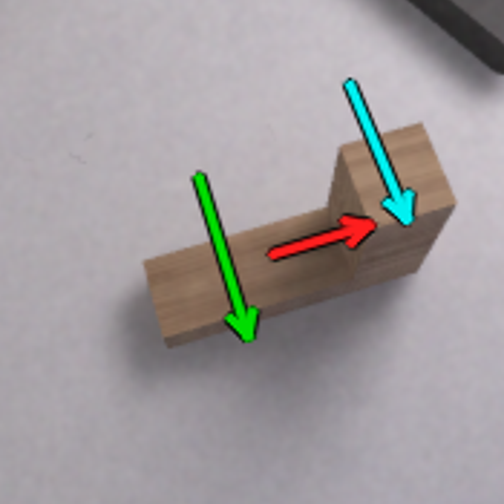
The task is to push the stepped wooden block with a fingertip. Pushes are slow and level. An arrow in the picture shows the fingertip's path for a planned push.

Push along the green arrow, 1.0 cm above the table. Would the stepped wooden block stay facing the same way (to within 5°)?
No
